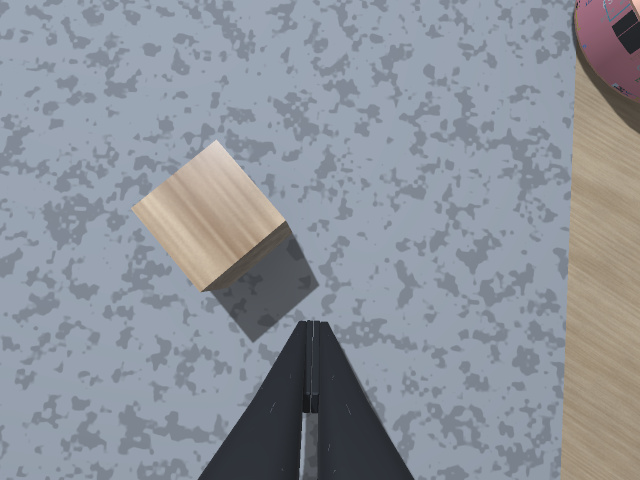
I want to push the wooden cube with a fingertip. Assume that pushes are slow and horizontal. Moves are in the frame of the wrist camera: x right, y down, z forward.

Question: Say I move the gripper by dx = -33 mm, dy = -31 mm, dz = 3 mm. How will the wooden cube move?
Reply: It slides, and turns clockwise by about 15° (seen from above).

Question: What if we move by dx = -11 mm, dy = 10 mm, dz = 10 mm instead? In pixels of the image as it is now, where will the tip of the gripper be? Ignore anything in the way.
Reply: (287, 346)

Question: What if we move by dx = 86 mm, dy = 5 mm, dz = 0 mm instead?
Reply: (529, 342)
